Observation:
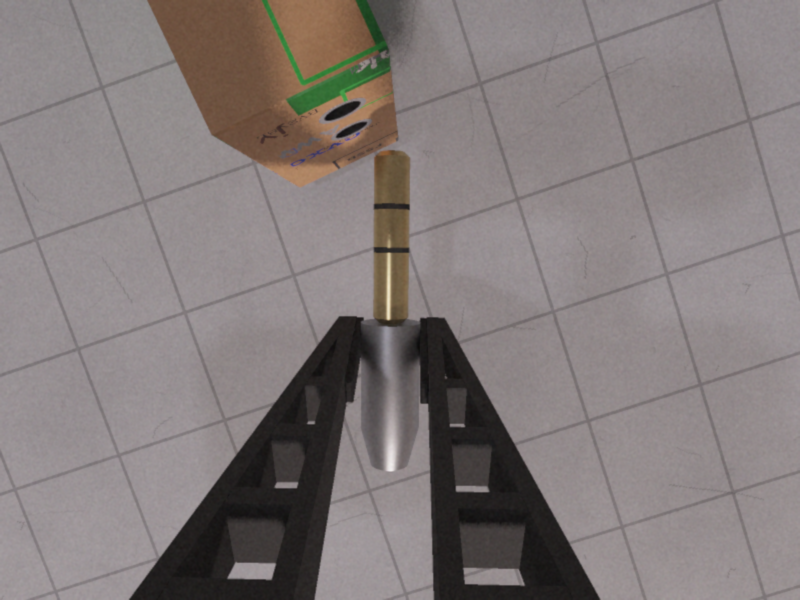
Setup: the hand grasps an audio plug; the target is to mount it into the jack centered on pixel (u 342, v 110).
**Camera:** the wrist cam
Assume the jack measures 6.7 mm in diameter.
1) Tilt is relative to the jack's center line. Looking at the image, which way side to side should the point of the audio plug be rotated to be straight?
Left
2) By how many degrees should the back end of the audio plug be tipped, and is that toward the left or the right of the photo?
26°, toward the right.
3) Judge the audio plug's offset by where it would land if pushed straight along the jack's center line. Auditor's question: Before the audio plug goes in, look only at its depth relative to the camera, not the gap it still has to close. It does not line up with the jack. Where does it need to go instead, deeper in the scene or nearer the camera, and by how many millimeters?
Nearer the camera, 6 mm
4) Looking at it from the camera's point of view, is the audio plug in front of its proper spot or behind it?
behind
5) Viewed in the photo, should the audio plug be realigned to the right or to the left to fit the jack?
Left
